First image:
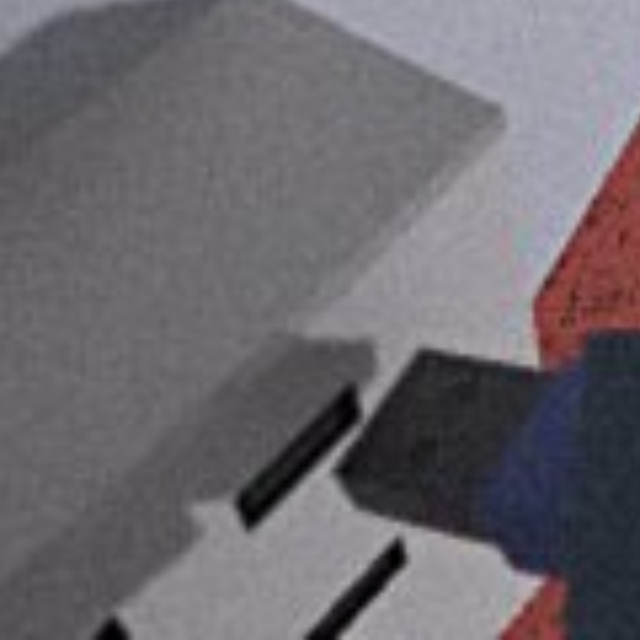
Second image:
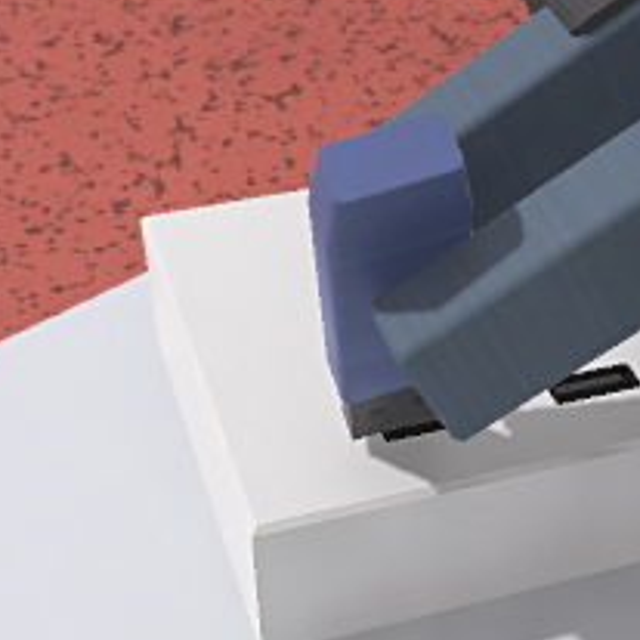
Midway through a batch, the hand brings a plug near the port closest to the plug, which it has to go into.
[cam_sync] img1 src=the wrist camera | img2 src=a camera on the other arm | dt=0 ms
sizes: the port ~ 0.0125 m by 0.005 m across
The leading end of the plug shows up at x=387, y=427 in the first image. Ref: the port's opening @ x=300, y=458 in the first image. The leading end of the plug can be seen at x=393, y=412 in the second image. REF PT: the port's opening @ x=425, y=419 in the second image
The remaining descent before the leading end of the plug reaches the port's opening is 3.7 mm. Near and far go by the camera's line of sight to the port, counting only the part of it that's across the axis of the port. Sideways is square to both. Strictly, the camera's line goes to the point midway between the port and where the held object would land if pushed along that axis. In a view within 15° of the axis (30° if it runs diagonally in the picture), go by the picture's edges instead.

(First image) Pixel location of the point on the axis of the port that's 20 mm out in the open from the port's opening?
x=552, y=608
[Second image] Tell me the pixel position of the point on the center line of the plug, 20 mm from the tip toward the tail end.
x=391, y=325
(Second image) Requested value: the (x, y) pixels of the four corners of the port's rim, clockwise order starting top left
x=373, y=415, x=464, y=396, x=477, y=422, x=385, y=442
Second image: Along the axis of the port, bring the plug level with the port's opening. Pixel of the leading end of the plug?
x=391, y=433
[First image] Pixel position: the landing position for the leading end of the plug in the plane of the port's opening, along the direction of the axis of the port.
x=344, y=401
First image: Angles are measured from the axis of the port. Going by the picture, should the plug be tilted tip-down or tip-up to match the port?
tip-up
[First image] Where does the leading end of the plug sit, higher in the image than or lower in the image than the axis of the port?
higher
